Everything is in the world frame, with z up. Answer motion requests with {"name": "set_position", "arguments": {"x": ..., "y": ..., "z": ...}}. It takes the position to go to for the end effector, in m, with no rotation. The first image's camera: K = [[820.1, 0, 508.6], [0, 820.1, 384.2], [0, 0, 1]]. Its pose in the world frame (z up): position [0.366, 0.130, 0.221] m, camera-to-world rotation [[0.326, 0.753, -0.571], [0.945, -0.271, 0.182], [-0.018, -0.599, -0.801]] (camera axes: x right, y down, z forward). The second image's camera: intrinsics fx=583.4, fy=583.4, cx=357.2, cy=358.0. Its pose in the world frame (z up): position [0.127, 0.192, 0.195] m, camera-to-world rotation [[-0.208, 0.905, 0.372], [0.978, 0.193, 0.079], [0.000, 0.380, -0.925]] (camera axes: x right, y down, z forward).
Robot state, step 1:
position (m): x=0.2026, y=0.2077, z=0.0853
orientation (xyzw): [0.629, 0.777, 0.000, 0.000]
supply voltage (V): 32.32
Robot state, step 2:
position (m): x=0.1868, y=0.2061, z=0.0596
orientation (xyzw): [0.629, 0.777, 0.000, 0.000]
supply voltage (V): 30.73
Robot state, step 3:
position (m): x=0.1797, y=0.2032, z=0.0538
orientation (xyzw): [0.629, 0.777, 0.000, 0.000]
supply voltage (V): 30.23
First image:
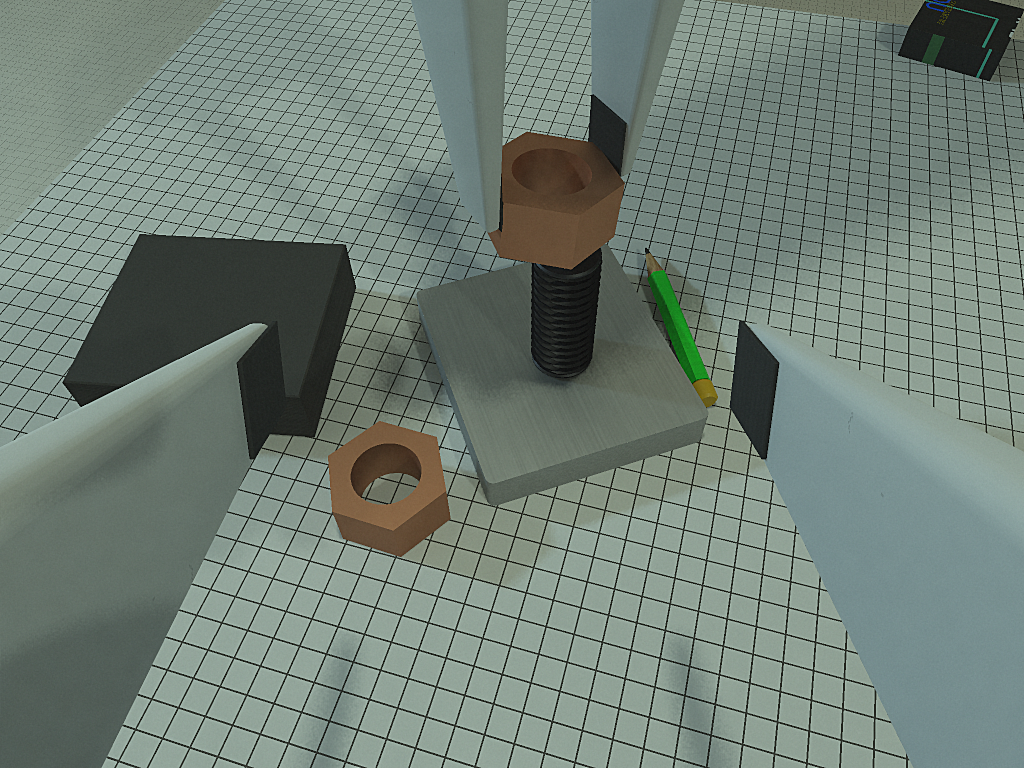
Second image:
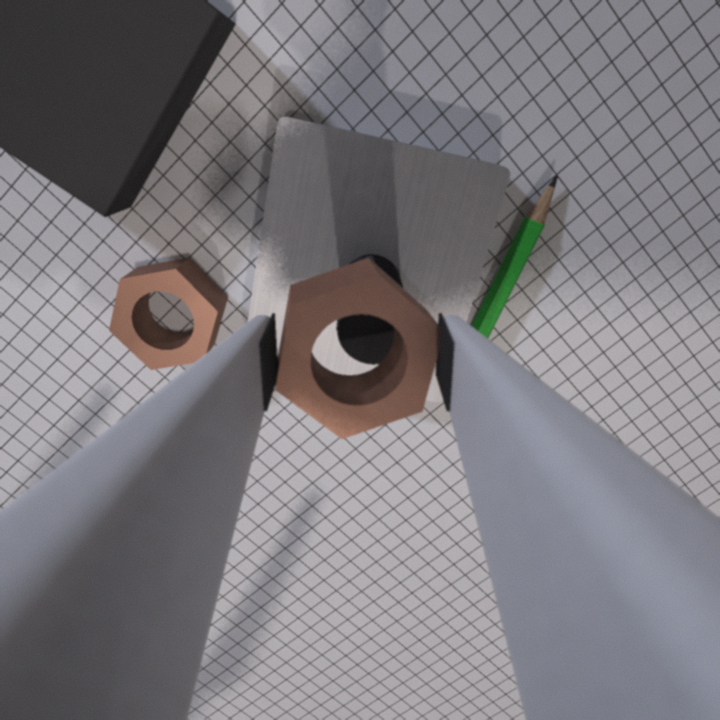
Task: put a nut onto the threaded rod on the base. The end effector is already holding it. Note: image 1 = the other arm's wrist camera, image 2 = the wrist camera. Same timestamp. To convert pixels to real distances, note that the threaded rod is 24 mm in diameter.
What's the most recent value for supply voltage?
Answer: 30.23 V

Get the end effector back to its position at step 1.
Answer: {"name": "set_position", "arguments": {"x": 0.2026, "y": 0.2077, "z": 0.0853}}

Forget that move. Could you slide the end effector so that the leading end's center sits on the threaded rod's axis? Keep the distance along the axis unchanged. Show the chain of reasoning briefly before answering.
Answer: Now at x=0.1797, y=0.2032, z=0.0538
Move by x=0.0016, y=0.0074, z=0.0000
x: 0.1797 + 0.0016 = 0.1813
y: 0.2032 + 0.0074 = 0.2106
z: 0.0538 + 0.0000 = 0.0538
Final answer: {"name": "set_position", "arguments": {"x": 0.1813, "y": 0.2106, "z": 0.0538}}
